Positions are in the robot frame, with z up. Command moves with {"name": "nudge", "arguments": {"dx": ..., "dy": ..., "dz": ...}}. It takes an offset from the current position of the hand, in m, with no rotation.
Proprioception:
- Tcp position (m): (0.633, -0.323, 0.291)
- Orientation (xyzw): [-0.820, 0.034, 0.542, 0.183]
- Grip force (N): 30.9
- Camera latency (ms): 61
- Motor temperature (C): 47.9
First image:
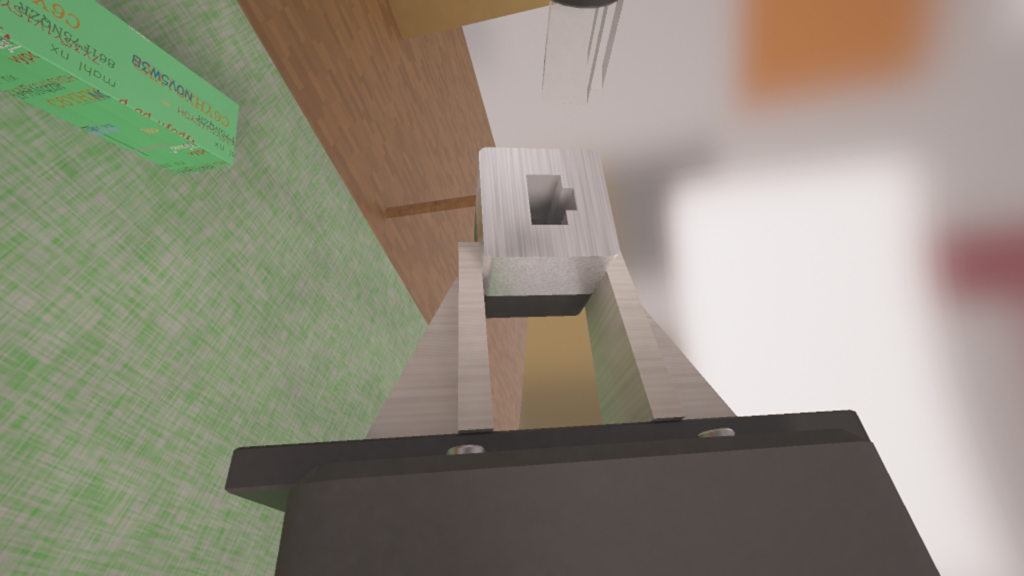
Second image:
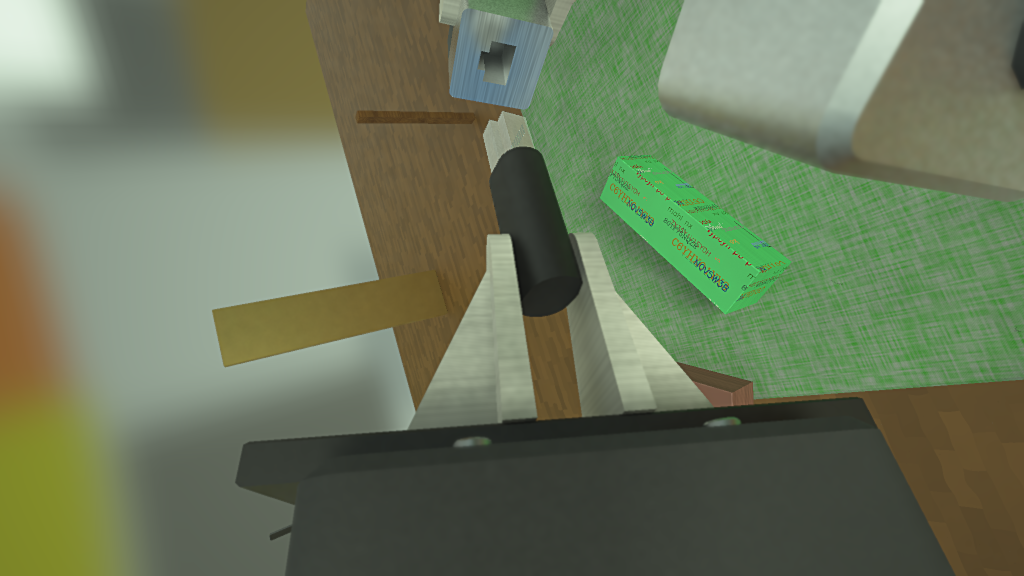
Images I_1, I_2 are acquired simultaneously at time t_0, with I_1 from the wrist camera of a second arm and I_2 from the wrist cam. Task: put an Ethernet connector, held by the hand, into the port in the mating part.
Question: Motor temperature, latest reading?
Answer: 47.9 C
